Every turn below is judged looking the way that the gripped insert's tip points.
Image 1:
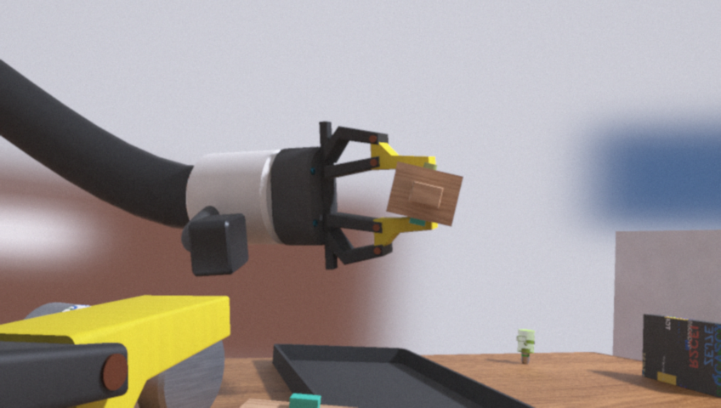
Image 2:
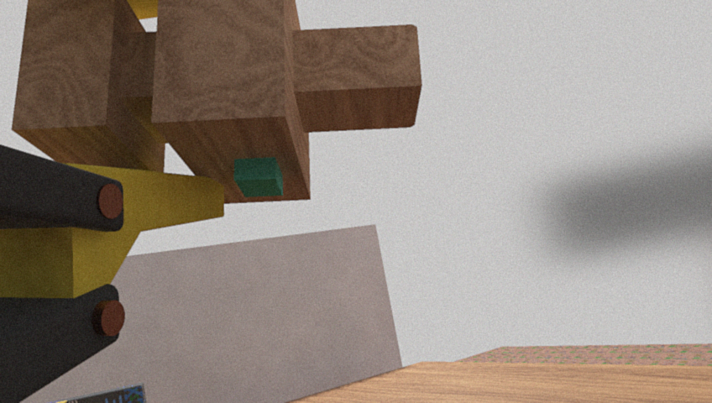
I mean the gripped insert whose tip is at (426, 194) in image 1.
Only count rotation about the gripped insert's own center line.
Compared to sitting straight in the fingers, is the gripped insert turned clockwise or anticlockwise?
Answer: Anticlockwise

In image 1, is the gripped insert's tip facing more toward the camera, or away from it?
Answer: Toward
